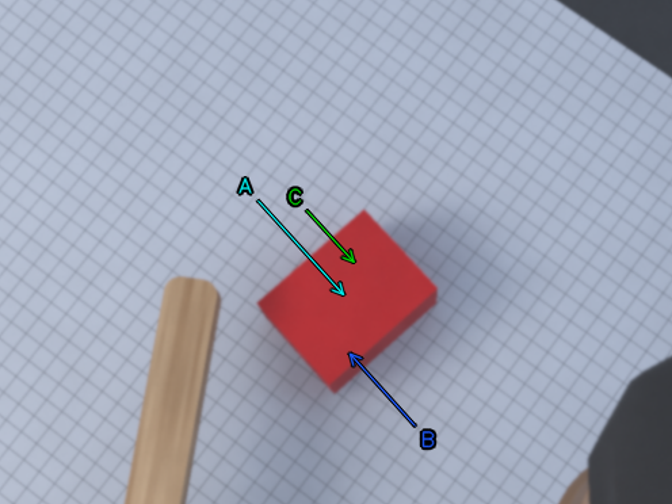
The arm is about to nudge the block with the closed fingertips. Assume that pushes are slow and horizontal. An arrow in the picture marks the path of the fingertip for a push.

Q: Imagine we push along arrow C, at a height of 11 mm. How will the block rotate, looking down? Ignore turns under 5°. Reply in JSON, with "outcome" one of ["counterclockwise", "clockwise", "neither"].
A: {"outcome": "clockwise"}
